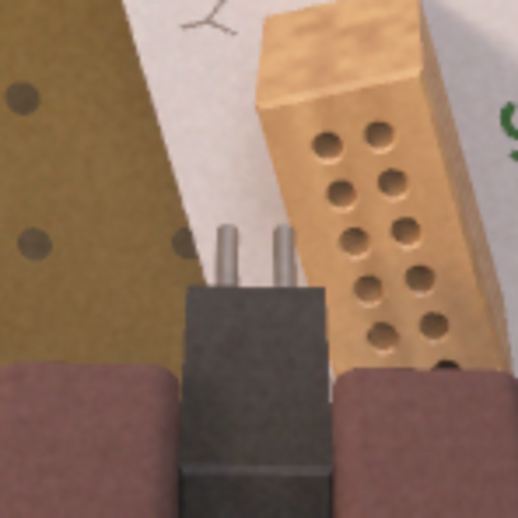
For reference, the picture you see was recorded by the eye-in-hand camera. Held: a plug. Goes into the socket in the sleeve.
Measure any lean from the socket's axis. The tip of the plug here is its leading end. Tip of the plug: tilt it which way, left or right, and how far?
3.5° to the right
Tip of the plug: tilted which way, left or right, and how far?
3.5° to the left
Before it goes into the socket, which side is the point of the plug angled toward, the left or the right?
It's angled toward the left.
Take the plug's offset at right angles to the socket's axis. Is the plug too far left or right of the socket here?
left
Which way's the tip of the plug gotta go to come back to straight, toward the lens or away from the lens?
Away
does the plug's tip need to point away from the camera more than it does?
yes
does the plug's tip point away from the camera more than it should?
no
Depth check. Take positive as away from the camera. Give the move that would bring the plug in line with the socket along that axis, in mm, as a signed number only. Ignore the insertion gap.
-2
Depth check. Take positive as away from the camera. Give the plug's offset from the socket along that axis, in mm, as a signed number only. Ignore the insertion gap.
+2
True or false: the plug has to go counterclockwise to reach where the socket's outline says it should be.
True.
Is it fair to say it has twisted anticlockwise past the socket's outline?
No
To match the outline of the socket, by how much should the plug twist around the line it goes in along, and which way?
Anticlockwise, 15.7°.
